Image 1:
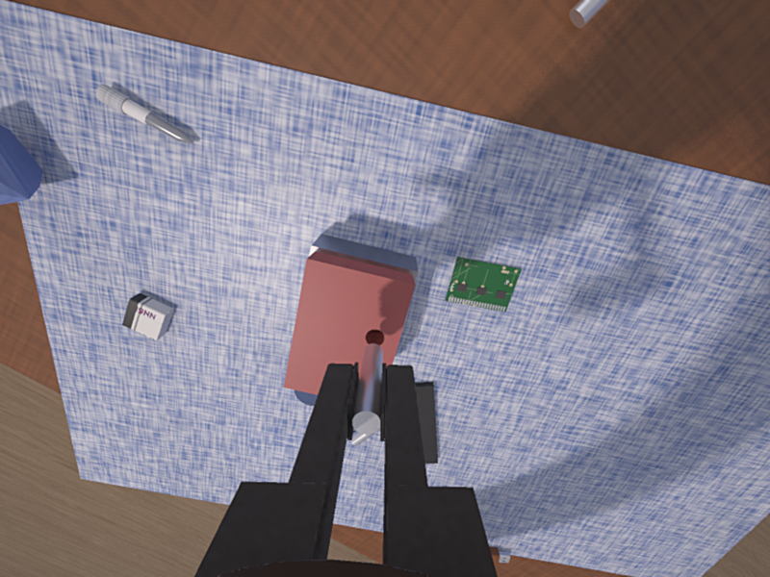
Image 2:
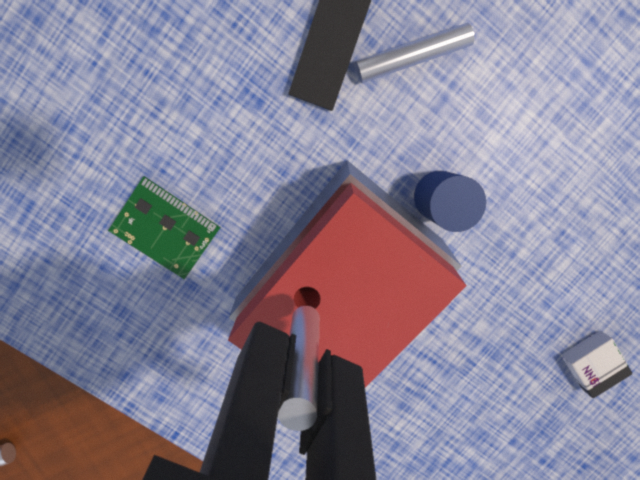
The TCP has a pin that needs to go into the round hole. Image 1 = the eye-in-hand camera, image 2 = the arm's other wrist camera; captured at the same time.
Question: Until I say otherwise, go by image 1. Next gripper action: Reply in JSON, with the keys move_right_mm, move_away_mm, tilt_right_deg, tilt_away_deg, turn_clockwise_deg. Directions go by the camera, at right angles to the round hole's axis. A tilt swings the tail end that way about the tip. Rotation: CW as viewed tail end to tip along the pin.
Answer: {"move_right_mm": 0.1, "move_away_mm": -0.1, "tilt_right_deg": 0, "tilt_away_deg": 0, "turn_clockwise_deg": 0}
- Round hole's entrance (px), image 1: [374, 338]
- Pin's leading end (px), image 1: [373, 352]
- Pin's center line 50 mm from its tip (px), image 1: [367, 413]
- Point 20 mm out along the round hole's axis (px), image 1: [373, 354]
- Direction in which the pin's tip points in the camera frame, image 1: [0.01, -0.30, 0.95]
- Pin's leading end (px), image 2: [305, 318]
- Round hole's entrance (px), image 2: [307, 299]
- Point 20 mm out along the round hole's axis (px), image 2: [305, 321]
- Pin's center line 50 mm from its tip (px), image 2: [298, 402]
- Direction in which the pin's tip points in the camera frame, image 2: [0.01, -0.30, 0.95]
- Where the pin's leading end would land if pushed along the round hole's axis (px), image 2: [307, 298]
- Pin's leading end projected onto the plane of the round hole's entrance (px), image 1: [374, 338]
